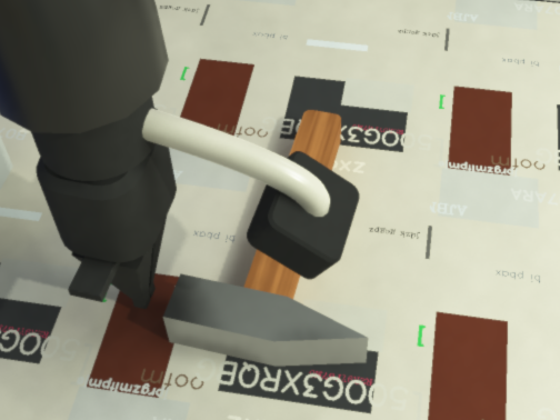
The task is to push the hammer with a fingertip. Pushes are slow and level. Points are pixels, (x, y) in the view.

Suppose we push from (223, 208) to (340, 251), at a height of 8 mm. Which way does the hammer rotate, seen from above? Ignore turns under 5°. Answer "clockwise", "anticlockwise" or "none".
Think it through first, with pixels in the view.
In the view, it goes mostly right.
The center of mass is at (254, 314). Projected to the push's height, it's at (255, 319).
The push's line passes above the center of mass.
Pushing right, above the center of mass, turns it clockwise.
Answer: clockwise
